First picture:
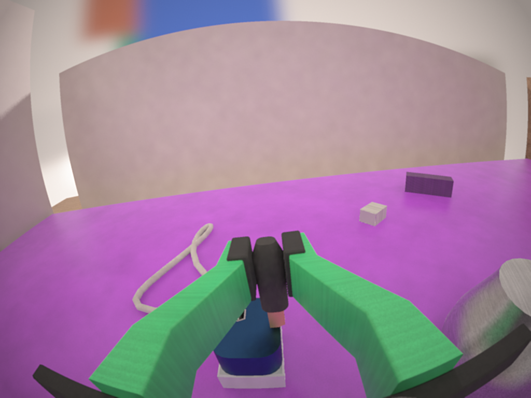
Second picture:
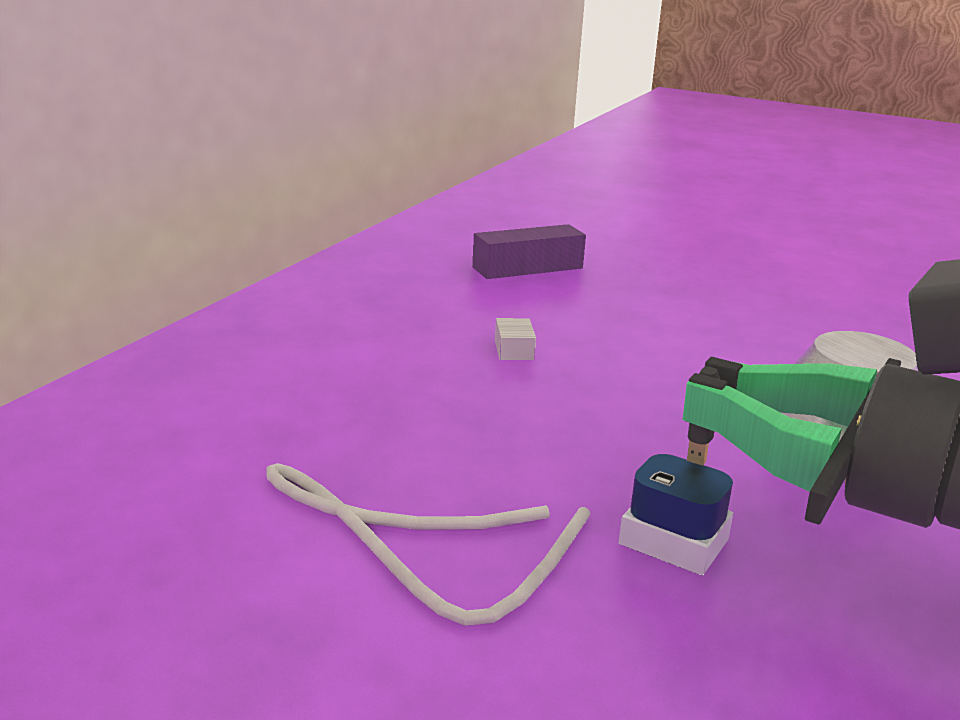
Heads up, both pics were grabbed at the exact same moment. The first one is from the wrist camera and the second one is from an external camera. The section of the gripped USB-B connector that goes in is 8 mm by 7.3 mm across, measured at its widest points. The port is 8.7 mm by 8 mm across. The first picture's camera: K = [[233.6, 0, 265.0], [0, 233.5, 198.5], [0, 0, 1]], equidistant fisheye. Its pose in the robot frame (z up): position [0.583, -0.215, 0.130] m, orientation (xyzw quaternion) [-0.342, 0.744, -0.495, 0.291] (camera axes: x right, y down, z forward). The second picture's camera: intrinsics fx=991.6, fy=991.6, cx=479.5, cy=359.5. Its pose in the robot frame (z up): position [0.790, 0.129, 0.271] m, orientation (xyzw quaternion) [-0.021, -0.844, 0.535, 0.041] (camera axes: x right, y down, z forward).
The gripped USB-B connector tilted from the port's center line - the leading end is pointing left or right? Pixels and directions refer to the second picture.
right
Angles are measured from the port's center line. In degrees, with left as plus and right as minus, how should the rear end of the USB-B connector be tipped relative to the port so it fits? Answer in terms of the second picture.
-2°
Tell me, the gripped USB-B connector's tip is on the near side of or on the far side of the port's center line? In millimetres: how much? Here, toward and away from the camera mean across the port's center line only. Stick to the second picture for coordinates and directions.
far side, 17.9 mm
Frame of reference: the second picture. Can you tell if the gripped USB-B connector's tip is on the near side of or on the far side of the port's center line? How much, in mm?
far side, 17.9 mm
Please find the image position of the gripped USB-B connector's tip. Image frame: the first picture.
[277, 321]
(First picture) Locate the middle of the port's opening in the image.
[236, 314]
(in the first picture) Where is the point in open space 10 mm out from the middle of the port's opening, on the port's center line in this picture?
[233, 301]
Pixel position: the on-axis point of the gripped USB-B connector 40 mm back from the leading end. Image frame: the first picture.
[267, 255]
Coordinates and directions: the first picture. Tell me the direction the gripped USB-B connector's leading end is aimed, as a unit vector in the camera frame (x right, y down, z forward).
[0.13, 0.94, 0.32]
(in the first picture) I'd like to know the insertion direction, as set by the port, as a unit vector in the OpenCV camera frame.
[0.09, 0.94, 0.34]
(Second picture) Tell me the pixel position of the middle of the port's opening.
[663, 478]
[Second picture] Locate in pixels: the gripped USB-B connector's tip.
[697, 460]
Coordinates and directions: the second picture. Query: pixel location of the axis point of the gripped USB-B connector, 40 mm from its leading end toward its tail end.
[707, 383]
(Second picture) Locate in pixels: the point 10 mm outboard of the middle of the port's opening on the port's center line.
[666, 459]
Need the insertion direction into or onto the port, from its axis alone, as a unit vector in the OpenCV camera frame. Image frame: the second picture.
[-0.05, 0.90, 0.42]
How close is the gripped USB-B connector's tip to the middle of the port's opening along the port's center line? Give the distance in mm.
2.1 mm
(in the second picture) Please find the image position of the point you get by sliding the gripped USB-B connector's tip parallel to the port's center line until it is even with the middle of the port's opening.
[697, 464]
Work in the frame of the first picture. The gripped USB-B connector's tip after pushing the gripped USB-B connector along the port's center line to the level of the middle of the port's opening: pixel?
[277, 323]
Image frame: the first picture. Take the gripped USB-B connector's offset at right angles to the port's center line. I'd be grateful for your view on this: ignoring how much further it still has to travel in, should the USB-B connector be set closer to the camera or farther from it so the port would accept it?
farther
